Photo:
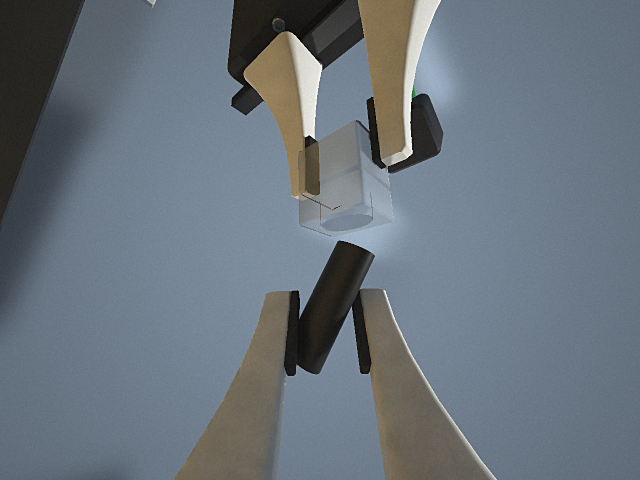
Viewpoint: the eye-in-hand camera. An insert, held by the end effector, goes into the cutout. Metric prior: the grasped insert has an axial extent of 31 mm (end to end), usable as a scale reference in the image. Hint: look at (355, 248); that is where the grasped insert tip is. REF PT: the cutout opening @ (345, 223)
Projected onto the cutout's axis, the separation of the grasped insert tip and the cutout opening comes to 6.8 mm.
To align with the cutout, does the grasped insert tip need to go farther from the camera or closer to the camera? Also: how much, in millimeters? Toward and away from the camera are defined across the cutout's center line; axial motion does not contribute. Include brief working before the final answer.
Tip at (355, 248), cutout at (345, 223)
Gap along the axis ≈ 6.8 mm
Pushed straight in, it lands at (353, 224)
Its miss has a component of 1.8 px farther from the camera
Scale that way ≈ 1.24 px/mm
Offset = 1.8 / 1.24 = 1.5 mm
Answer: 1.5 mm closer
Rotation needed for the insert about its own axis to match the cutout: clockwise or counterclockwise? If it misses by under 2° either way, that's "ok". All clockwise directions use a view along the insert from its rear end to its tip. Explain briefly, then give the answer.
Across its tip, its midline runs from (342, 240) to (367, 256)
Matched to the cutout, that would run from (346, 242) to (363, 254)
So it's rolled about 22° counterclockwise
Answer: Clockwise
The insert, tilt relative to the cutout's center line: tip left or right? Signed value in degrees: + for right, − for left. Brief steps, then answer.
Tip at (355, 248)
30 mm back along its center line: (304, 354)
If it were straight, that would be at (363, 373)
The difference has a component of 59.7 px left
At about 4.09 px/mm, that's 59.7 / 4.09 = 14.6 mm
Its rear end leans asin(14.6 / 30) = 29° that way, so its tip points right
Answer: +29
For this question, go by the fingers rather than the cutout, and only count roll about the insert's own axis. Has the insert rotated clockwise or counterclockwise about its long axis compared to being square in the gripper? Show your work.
Across its tip, its midline runs from (342, 240) to (367, 256)
Square in the fingers, that would run from (339, 241) to (371, 256)
So it's rolled about 27° clockwise
Answer: Clockwise
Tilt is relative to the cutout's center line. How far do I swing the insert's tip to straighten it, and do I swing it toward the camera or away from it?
5°, away from the camera
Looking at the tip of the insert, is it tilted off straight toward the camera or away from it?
Toward
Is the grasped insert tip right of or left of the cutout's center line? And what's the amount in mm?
2.1 mm right
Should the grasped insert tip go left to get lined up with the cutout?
Yes
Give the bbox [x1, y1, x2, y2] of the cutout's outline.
[320, 214, 373, 231]
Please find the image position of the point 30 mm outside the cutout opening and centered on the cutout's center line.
(353, 342)
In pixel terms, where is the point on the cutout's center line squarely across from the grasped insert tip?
(347, 247)
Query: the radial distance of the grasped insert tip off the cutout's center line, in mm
2.6
